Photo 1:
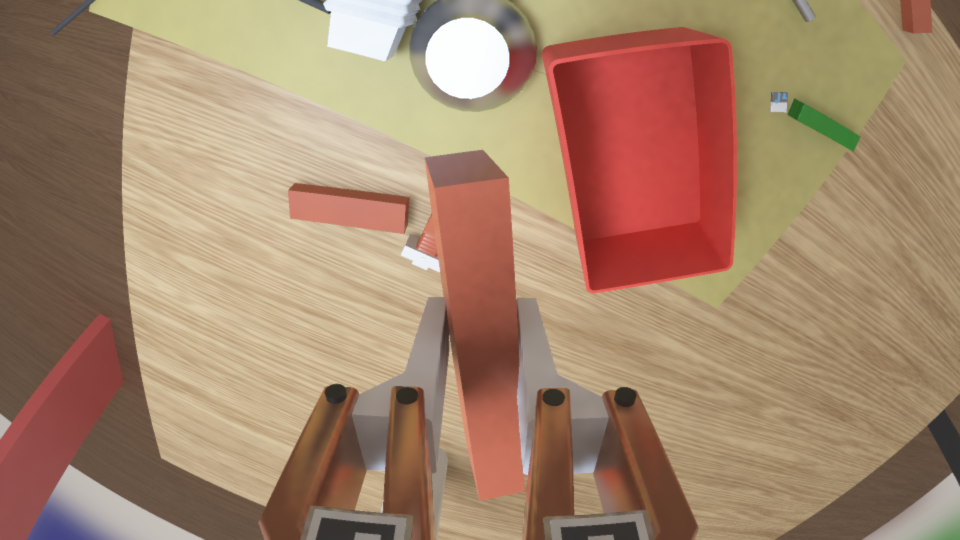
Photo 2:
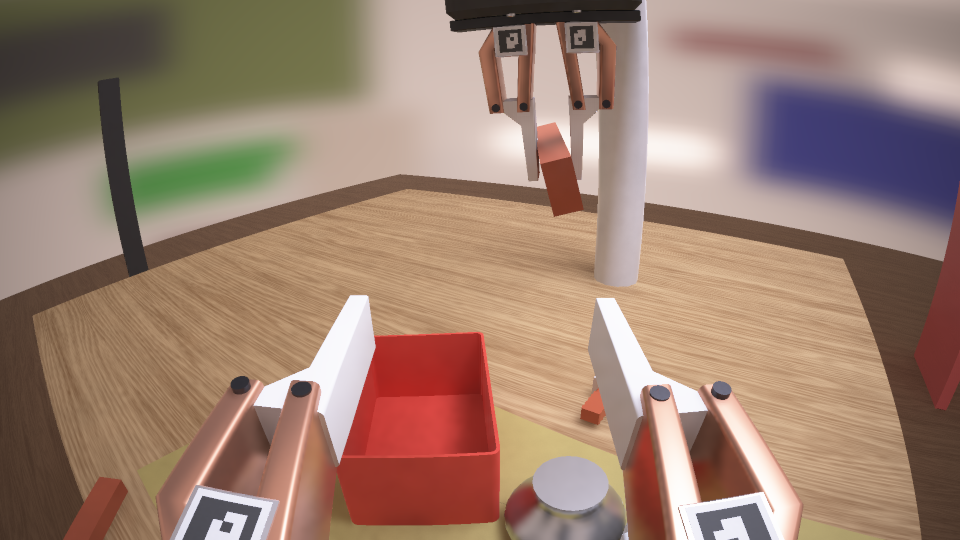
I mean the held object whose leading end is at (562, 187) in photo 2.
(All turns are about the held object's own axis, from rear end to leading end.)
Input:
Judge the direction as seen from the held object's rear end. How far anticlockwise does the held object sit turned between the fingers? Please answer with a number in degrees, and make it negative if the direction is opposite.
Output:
-11.3
